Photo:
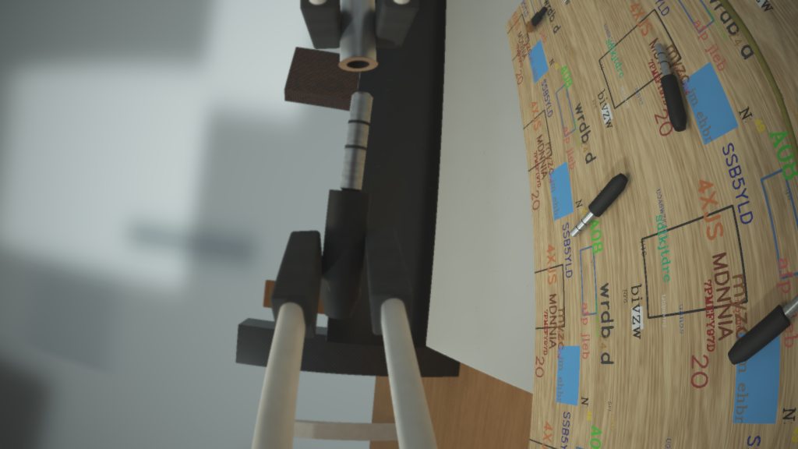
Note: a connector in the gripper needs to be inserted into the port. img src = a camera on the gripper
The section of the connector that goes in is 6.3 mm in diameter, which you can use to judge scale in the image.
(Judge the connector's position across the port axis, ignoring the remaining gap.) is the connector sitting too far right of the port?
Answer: yes

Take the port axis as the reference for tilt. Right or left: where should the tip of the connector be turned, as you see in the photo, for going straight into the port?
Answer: left

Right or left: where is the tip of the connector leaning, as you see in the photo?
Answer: right

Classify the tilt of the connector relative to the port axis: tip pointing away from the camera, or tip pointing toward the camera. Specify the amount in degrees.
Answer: away, 1.1 degrees
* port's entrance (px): (358, 64)
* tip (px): (362, 94)
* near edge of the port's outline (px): (358, 60)
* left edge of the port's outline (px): (346, 64)
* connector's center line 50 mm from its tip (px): (342, 259)
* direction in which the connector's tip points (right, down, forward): [0.11, -0.99, -0.05]
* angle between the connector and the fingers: 69.1 degrees
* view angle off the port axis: 68.4 degrees
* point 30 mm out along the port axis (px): (359, 160)
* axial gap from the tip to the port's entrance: 9.5 mm
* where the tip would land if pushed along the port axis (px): (362, 65)
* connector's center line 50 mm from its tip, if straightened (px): (367, 259)
